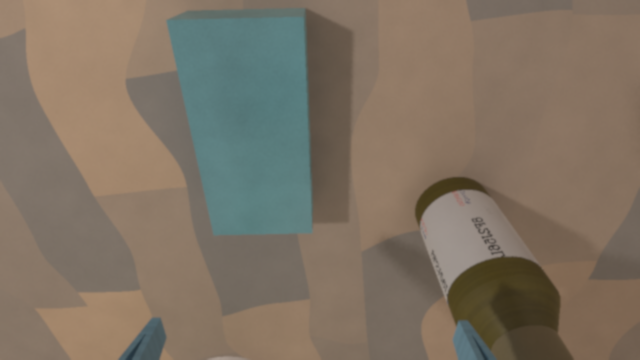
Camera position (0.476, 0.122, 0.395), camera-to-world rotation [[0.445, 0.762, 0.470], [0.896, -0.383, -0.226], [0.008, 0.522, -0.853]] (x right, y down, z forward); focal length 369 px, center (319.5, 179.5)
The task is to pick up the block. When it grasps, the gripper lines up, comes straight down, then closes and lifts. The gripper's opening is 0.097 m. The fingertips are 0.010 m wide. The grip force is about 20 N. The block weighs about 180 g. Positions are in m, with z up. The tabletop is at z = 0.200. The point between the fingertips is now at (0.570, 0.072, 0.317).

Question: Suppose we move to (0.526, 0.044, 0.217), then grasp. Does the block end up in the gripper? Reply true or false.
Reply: true

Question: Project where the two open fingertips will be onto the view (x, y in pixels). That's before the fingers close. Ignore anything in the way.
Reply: (132, 129) and (318, 133)

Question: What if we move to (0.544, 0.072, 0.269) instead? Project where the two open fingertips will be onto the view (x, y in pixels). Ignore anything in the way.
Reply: (162, 189) and (400, 192)
